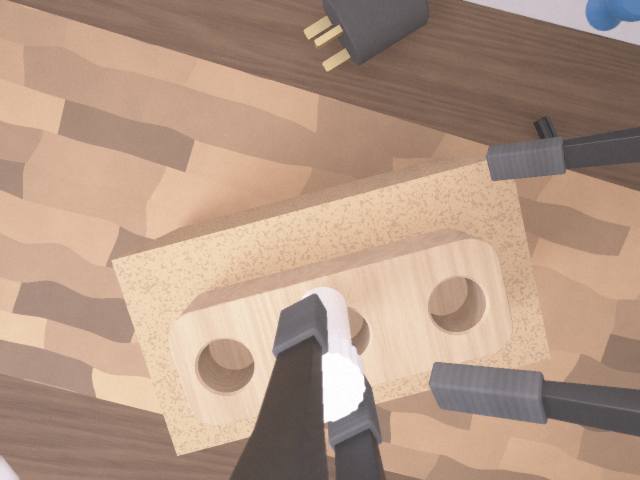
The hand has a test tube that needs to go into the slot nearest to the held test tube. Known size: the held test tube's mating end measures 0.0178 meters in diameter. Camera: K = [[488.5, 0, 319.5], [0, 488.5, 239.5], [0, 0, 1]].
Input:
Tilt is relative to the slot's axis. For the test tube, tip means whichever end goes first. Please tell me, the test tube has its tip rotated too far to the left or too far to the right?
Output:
Too far to the right.
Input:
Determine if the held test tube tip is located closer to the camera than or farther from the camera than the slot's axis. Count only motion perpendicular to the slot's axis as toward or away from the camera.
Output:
Closer
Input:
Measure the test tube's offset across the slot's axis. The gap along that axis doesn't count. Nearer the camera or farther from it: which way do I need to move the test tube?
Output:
Farther from it.
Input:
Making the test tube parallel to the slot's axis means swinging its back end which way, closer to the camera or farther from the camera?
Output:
Closer
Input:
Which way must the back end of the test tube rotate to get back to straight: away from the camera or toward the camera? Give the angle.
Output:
Toward the camera, 8°
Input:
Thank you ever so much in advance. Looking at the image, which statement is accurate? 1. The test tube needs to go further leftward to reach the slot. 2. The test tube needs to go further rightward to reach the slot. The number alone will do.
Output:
2
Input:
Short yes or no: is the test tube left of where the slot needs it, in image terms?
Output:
Yes
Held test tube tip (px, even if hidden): [323, 308]
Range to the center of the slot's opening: 19.0 cm
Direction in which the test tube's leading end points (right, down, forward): [0.00, -0.29, 0.96]
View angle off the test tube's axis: 25°
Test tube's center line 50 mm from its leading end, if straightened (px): [329, 361]
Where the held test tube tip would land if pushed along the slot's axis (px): [322, 305]
